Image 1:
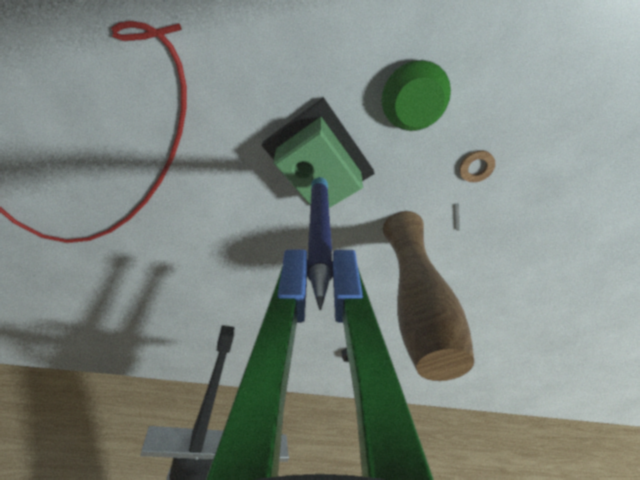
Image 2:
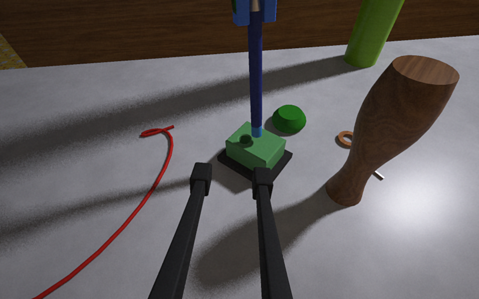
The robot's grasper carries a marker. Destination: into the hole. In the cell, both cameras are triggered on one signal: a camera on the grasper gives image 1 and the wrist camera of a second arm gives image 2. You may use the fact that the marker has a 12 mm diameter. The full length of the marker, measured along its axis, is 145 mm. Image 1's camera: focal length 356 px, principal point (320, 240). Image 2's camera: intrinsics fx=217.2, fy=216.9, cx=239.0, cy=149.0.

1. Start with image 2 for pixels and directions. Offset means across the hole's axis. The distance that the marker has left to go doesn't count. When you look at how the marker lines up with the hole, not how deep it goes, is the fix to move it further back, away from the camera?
Yes

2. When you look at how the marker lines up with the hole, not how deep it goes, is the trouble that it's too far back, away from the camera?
No

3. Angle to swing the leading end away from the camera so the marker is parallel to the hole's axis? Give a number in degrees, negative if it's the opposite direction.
10

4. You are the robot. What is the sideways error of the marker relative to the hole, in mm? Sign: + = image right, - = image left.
+13.9 mm

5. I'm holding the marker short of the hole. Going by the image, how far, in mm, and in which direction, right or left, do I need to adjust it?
13.9 mm, left
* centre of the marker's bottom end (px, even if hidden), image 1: (319, 184)
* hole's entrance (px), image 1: (303, 170)
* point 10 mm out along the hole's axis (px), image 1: (302, 177)
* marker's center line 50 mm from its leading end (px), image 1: (319, 211)
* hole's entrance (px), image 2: (244, 138)
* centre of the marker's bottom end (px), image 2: (256, 135)
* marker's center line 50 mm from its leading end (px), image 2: (255, 94)
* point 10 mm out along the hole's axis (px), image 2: (244, 132)
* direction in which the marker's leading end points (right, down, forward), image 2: [0.06, 0.78, 0.63]
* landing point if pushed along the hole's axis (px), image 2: (256, 140)
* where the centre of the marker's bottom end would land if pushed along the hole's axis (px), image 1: (319, 178)

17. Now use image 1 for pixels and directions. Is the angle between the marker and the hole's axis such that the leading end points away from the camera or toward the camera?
away

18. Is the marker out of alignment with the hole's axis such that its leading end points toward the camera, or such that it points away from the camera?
away
